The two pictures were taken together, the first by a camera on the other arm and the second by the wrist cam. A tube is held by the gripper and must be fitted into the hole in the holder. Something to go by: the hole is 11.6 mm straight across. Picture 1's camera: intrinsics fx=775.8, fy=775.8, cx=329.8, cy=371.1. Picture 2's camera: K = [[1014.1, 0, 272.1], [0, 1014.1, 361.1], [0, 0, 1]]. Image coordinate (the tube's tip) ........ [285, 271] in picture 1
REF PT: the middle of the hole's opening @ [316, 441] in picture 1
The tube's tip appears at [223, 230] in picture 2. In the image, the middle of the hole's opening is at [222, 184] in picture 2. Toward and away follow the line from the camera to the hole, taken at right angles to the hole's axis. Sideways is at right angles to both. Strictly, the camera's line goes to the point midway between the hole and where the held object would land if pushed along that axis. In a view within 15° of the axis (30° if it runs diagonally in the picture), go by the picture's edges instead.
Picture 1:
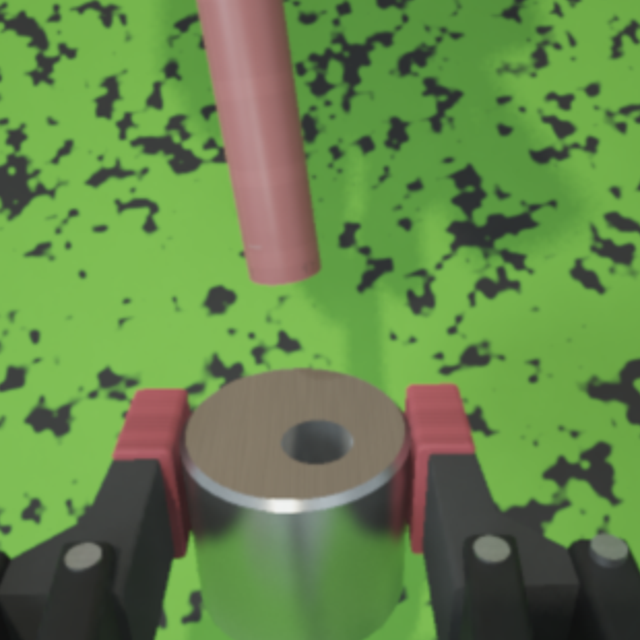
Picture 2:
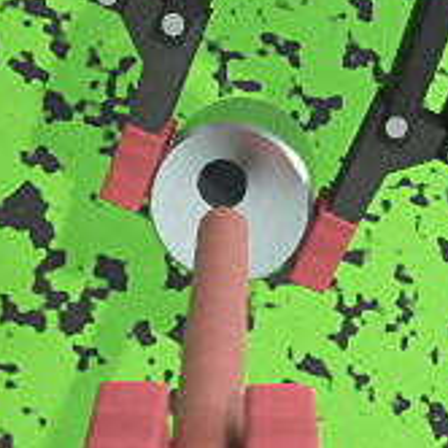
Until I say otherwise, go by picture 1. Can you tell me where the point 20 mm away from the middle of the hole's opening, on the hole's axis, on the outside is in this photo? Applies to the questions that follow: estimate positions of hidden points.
[313, 334]
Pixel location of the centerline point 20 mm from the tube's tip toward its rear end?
[261, 125]
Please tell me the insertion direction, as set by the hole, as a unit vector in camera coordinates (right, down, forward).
[0.01, 0.84, 0.54]
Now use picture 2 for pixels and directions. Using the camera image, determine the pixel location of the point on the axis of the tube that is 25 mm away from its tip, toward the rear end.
[218, 287]
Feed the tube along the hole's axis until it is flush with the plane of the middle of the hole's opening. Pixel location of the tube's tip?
[236, 193]
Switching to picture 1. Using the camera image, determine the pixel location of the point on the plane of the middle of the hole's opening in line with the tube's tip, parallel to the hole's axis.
[293, 439]
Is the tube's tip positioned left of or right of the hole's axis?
Left
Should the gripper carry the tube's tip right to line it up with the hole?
Yes
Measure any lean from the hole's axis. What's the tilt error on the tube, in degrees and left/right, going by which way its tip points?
6° right
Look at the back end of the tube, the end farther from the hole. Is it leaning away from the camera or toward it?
Away
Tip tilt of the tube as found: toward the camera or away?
As found, the tip is tilted 6° toward the camera.
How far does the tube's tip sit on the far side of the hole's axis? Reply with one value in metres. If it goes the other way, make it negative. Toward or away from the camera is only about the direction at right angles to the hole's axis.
0.0007
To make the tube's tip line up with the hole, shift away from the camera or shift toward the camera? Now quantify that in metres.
Toward, 0.0007 m
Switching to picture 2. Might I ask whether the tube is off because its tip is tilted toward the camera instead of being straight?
Yes
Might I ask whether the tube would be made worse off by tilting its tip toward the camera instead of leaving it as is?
Yes
